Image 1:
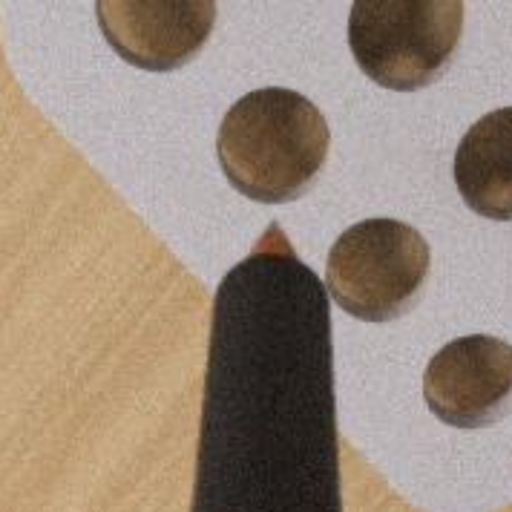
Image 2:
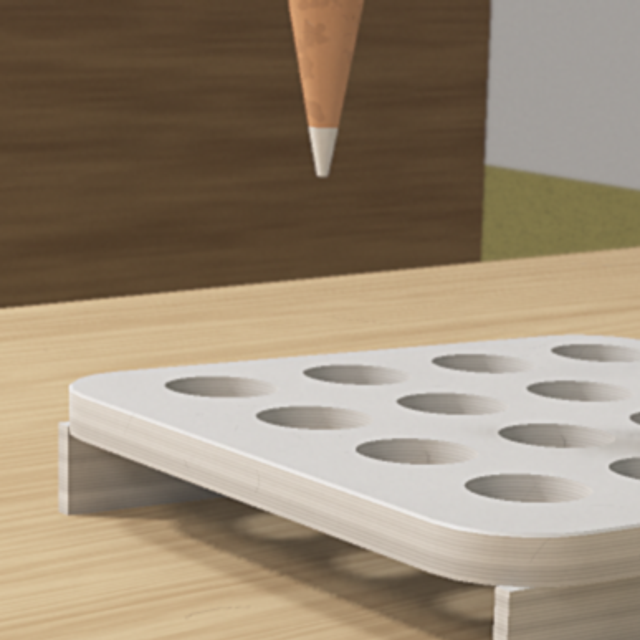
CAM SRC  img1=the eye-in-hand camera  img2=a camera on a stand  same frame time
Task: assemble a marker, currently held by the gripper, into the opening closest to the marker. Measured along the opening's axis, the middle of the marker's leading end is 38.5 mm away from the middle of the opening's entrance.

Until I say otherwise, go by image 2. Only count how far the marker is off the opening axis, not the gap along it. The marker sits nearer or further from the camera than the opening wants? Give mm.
Further, 1.2 mm.

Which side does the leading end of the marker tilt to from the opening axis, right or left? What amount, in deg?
0 deg
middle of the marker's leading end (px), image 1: (273, 224)
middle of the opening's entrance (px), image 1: (274, 147)
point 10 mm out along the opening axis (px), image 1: (273, 167)
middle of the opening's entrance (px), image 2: (315, 417)
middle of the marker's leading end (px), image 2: (322, 175)
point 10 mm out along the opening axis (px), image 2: (316, 356)
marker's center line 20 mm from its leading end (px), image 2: (325, 45)
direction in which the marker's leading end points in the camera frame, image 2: [-0.06, 0.96, 0.27]
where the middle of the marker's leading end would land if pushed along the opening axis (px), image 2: (316, 416)
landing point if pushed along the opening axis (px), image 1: (274, 139)

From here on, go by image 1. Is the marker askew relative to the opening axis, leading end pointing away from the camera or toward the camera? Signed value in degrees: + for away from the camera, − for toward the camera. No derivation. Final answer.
0
